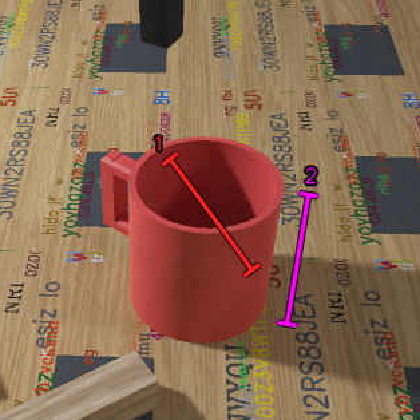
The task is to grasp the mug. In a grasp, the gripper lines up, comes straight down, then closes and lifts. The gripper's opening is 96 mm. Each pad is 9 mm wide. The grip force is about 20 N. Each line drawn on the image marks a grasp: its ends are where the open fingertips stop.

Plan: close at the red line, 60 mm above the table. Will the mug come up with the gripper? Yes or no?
Yes
